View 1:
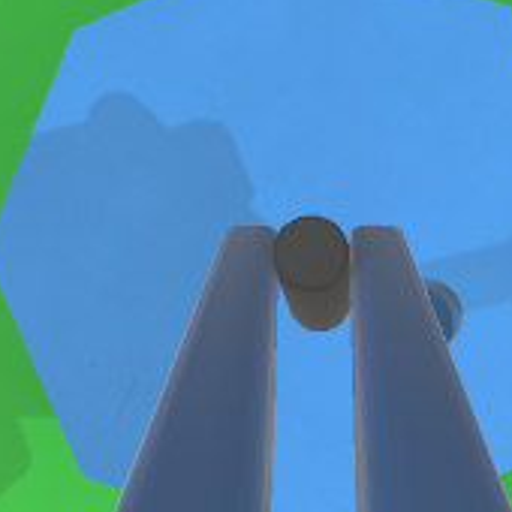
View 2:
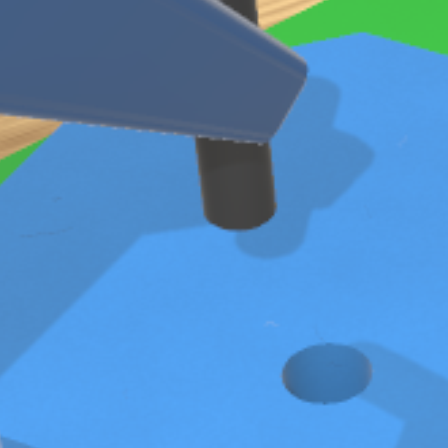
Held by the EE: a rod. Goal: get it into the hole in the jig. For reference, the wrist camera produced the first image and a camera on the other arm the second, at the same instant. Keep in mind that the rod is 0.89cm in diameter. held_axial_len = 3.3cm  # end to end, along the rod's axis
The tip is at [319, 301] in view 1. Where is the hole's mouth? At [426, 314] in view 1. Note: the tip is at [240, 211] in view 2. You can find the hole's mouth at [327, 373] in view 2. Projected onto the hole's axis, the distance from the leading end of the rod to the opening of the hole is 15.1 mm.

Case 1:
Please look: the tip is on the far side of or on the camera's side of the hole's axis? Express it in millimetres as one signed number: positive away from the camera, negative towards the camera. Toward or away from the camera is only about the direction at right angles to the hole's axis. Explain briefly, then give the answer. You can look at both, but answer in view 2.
Tip at [240, 211], hole at [327, 373]
Gap along the axis ≈ 15.1 mm
Pushed straight in, it lands at [251, 305]
Its miss has a component of 74.5 px away from the camera
Scale that way ≈ 5.3 px/mm
Offset = 74.5 / 5.3 = 14.1 mm
Answer: 14.1
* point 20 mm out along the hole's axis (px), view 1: [439, 296]
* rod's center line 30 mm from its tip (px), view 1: [311, 257]
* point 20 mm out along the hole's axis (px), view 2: [315, 247]
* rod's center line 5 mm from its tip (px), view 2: [236, 178]
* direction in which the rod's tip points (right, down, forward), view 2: [-0.01, 0.72, 0.69]
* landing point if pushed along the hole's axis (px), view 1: [319, 314]
